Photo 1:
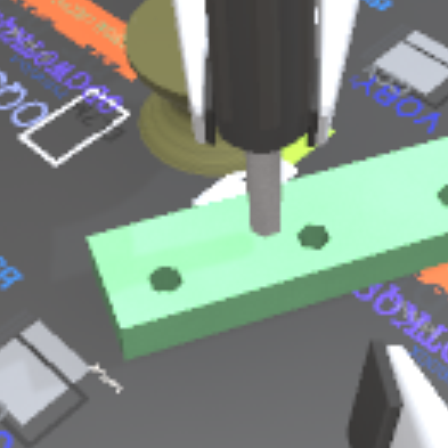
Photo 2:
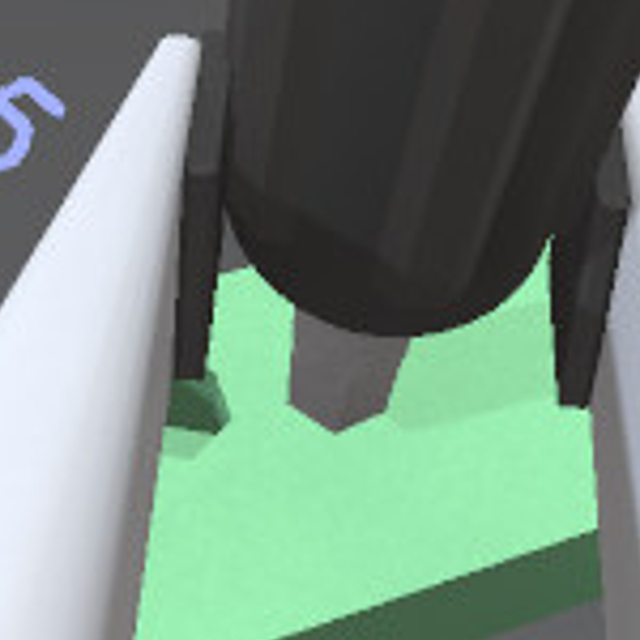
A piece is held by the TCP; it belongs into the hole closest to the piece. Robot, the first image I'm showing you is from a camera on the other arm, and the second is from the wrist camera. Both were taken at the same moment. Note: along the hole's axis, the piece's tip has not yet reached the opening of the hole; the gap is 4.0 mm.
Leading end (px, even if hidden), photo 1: [265, 227]
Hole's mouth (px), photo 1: [313, 236]
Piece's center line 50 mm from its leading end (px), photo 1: [260, 60]
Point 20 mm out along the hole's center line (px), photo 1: [320, 184]
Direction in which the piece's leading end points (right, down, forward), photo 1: [0.07, 0.69, 0.72]
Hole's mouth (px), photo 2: [174, 409]
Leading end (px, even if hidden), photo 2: [337, 383]
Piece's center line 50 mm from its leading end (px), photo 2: [427, 45]
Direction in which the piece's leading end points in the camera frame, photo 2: [-0.15, 0.55, 0.82]
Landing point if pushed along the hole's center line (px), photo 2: [335, 409]
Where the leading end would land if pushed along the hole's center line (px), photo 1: [265, 237]
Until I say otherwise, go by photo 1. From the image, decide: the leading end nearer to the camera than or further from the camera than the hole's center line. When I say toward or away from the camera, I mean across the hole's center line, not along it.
Nearer
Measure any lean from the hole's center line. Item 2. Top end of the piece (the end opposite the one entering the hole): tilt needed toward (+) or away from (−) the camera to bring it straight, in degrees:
7°
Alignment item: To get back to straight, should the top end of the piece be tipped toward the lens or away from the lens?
The top end should be tipped 7° toward the lens.
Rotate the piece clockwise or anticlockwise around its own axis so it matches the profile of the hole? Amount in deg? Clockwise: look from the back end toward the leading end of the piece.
Anticlockwise, 23°
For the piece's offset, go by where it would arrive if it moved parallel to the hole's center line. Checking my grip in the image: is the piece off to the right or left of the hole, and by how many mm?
Left, 12.4 mm
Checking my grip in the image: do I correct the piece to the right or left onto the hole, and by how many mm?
Right, 12.4 mm
